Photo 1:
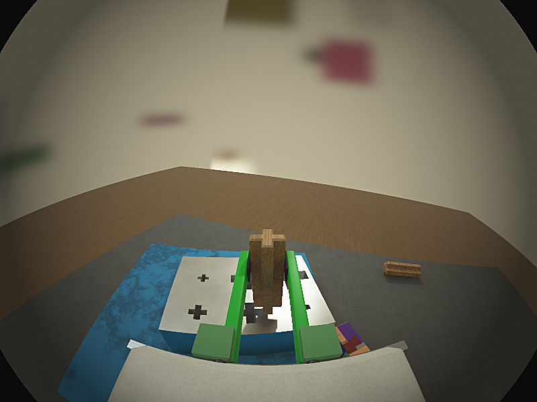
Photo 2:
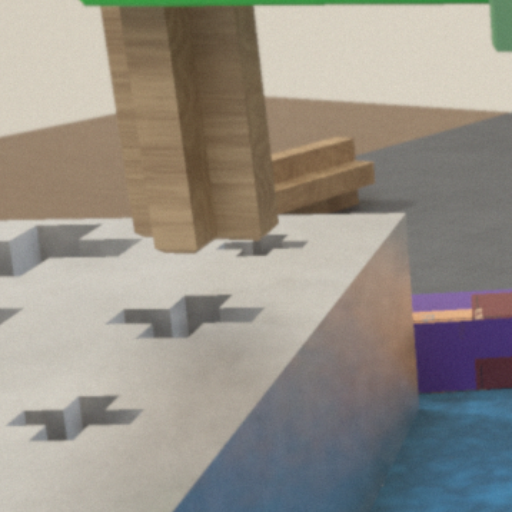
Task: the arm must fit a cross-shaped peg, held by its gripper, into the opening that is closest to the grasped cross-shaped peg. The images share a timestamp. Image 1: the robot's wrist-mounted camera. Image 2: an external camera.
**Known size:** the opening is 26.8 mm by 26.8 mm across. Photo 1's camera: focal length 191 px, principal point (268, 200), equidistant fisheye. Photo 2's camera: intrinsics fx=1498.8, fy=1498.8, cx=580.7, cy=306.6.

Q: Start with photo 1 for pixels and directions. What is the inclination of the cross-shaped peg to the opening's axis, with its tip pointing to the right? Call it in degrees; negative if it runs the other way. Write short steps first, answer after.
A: Tip at (267, 304)
50 mm back along its center line: (267, 265)
If it were straight, that would be at (271, 265)
The difference has a component of 4.2 px to the left
At about 1.26 px/mm, that's 4.2 / 1.26 = 3.3 mm
Its top leans asin(3.3 / 50) = 4° that way, so its tip points to the right
Answer: 4

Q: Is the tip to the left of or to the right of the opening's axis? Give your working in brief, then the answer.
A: Tip at (267, 304), opening at (250, 312)
Gap along the axis ≈ 11.2 mm
Pushed straight in, it lands at (267, 311)
Its miss has a component of 16.6 px to the right
Scale that way ≈ 1.03 px/mm
Offset = 16.6 / 1.03 = 16.1 mm
Answer: Right

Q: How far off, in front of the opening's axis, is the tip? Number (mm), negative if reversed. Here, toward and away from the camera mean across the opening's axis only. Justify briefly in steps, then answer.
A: Photo 1: tip at (267, 304), opening at (250, 312)
Photo 2: tip at (207, 234), opening at (186, 315)
Let g be the gap along the axis, d the offset away from photo 1's camera, and s the offset to the right in photo 1
s ≈ 16.2 mm
In photo 1 it looks 7.9 mm out along the axis: 0.61 g + 0.79 d - 0.05 s = 7.9
In photo 2 it looks 15.0 mm out along the axis: 0.96 g + 0.13 d + 0.24 s = 15.0
Solving: g = 11.3 mm, d = 2.3 mm
Answer: -2.3

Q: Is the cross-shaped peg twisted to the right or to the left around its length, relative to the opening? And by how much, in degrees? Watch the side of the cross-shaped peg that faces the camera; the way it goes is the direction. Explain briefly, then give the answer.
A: Across its tip, its midline runs from (255, 304) to (280, 304)
Matched to the opening, that would run from (255, 306) to (279, 303)
So it's rolled about 9° to the left
Answer: Left, 9°

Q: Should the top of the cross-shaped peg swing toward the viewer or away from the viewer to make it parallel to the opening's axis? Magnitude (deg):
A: Away, 1°
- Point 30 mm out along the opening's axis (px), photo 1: (250, 292)
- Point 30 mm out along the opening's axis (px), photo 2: (167, 152)
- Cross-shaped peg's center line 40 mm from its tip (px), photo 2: (179, 23)
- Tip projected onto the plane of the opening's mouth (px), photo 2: (213, 290)

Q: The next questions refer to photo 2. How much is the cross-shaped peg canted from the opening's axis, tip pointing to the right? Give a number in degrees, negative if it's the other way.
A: 1

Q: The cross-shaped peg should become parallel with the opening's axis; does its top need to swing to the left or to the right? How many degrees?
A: Right, 1°
